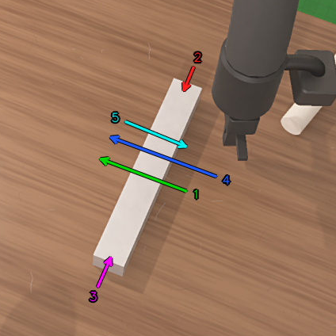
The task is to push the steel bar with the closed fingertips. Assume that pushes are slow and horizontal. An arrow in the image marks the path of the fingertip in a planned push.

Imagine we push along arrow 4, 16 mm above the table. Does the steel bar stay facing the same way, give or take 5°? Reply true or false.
false

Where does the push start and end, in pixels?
From [215, 176] to [111, 137]
